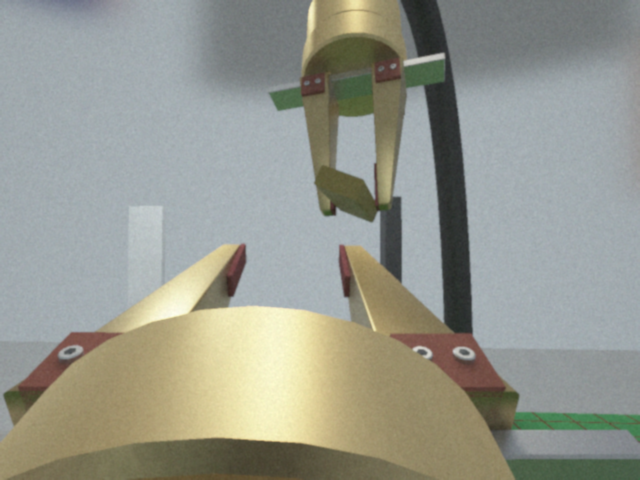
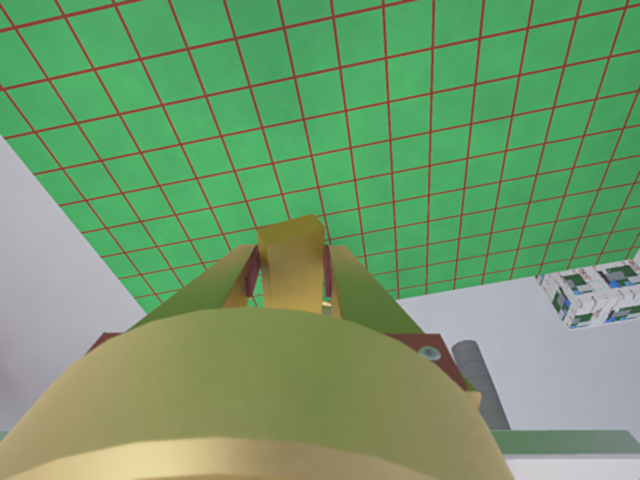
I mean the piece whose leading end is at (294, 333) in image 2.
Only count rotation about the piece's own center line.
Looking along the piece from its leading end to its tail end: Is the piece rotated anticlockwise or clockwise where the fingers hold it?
Clockwise
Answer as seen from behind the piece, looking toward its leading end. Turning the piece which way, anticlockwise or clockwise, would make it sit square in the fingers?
Clockwise
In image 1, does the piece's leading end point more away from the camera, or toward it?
Toward
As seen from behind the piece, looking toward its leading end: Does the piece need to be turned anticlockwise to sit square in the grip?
No
